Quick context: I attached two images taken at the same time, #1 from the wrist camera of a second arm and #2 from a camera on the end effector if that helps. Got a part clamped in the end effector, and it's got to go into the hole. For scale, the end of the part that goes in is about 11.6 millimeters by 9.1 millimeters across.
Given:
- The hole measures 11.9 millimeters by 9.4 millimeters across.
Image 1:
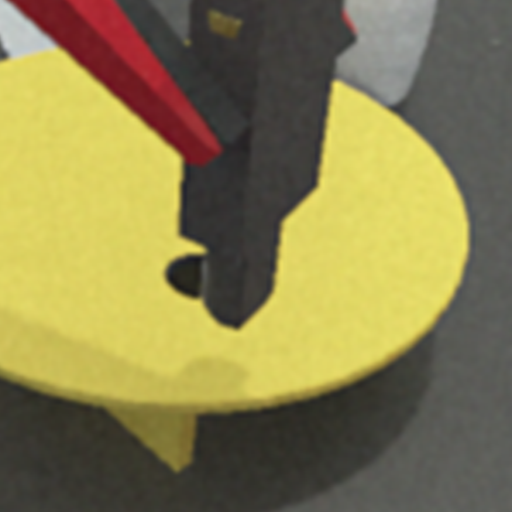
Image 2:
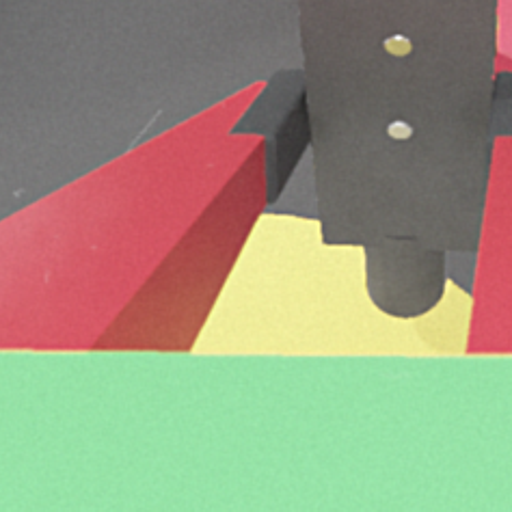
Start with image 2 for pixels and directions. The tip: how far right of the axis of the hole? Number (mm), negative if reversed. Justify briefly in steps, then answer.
Tip at (406, 289), hole at (304, 417)
Gap along the axis ≈ 10.1 mm
Pushed straight in, it lands at (410, 325)
Its miss has a component of 122.5 px right
Scale that way ≈ 7.02 px/mm
Offset = 122.5 / 7.02 = 17.5 mm
Final answer: 17.5

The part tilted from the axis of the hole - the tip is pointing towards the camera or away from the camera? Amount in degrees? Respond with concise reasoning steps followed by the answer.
If it were straight, the part would be seen about 31° from end-on
It's seen about 30° from end-on
Its back end leans 31 - 30 = 1° towards the camera, so its tip points away from the camera
Final answer: 1° away

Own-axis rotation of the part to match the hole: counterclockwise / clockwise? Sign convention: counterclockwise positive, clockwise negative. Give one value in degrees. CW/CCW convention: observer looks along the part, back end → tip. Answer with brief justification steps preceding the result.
Across its tip, its midline runs from (373, 288) to (438, 291)
Matched to the hole, that would run from (375, 281) to (437, 298)
So it's rolled about 14° counterclockwise
Final answer: -14

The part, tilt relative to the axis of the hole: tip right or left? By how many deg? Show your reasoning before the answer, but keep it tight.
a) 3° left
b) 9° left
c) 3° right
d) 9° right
Tip at (406, 289)
50 mm back along its center line: (403, 71)
If it were straight, that would be at (376, 65)
The difference has a component of 24.4 px right
At about 8.61 px/mm, that's 24.4 / 8.61 = 2.8 mm
Its back end leans asin(2.8 / 50) = 3° that way, so its tip points left
Final answer: a

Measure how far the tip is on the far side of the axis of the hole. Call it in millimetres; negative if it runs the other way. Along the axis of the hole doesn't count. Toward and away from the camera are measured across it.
10.2
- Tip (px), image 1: (238, 309)
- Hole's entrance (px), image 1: (202, 276)
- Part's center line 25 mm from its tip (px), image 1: (251, 182)
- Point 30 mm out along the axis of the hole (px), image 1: (223, 127)
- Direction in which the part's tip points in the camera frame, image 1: [0.10, 0.70, 0.71]
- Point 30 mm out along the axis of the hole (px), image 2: (274, 307)
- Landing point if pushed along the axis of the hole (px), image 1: (230, 357)

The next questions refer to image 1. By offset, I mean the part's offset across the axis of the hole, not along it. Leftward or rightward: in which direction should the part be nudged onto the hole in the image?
Leftward
